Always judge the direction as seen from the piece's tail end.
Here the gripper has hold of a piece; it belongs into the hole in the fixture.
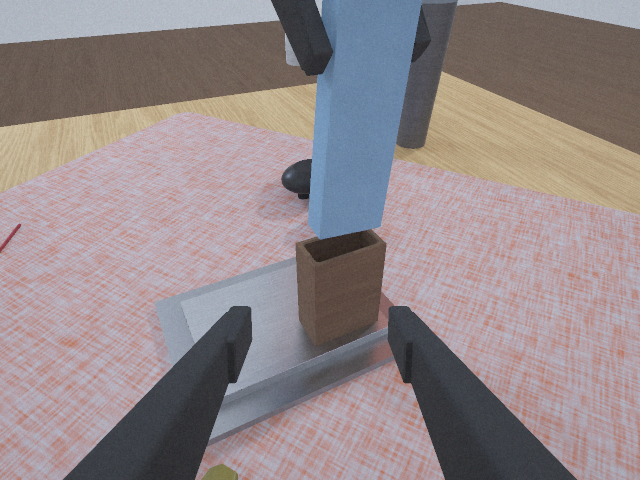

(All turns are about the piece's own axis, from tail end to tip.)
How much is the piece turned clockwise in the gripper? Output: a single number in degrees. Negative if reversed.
0
